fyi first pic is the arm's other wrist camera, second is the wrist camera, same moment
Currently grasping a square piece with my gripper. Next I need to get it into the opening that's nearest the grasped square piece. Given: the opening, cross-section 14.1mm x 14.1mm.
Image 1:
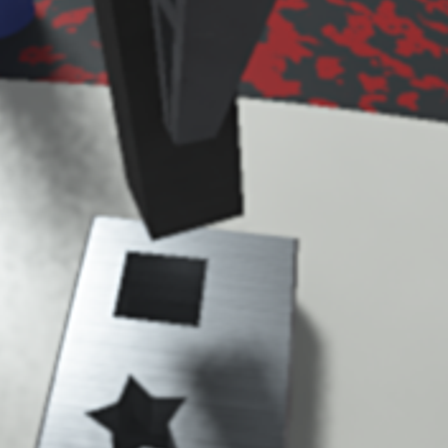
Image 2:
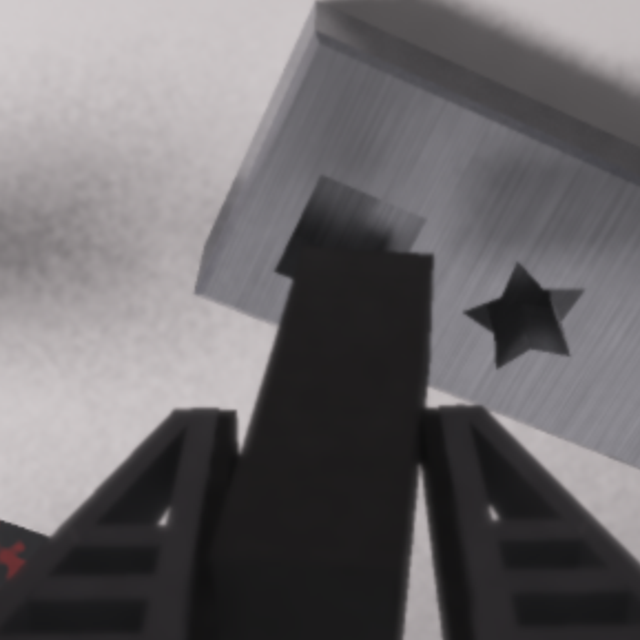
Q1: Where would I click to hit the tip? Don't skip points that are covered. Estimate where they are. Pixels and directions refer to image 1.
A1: [183, 200]
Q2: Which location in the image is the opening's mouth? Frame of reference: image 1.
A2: [161, 287]
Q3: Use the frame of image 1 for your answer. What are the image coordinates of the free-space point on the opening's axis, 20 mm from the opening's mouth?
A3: [161, 203]
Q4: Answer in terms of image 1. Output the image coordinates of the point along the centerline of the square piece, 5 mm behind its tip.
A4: [180, 173]
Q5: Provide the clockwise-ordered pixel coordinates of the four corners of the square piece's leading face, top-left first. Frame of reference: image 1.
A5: [126, 185], [212, 161], [244, 217], [151, 244]
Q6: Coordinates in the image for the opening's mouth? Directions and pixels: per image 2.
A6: [349, 245]
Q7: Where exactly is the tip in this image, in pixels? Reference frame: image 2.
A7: [368, 304]
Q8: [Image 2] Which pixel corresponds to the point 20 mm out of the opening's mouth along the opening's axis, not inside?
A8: [353, 323]
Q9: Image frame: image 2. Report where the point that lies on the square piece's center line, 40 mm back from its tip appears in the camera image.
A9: [316, 577]
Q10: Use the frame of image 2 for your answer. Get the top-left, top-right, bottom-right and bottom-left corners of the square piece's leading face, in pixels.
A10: [303, 245], [434, 252], [430, 361], [305, 354]
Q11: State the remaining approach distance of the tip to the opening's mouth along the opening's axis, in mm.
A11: 21.3 mm
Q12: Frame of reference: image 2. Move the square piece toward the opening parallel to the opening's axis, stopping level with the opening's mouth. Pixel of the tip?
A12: [362, 224]
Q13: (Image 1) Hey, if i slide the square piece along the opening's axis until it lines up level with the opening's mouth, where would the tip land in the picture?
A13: [180, 290]
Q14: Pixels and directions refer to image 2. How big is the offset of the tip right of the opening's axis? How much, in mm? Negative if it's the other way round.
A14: +1.7
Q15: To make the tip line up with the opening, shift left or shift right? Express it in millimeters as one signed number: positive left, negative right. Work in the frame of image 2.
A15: +1.7
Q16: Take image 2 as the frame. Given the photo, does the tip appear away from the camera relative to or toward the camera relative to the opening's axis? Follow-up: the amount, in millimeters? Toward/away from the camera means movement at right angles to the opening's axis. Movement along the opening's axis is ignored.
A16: toward, 2.8 mm
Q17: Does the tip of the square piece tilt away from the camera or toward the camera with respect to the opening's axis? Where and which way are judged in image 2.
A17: toward
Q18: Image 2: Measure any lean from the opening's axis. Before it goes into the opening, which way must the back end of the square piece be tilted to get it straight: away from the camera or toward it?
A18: The back end must be tilted 4° toward the camera.
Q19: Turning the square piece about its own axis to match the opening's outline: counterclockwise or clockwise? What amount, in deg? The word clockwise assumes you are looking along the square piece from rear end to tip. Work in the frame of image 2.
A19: clockwise, 25 degrees
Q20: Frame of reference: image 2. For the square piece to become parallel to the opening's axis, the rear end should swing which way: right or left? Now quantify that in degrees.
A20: right, 8 degrees
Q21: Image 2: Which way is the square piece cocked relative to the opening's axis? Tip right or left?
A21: right
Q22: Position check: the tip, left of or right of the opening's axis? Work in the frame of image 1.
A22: right
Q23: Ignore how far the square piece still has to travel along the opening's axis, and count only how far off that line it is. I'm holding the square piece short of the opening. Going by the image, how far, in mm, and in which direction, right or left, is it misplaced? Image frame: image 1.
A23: 3.2 mm, right
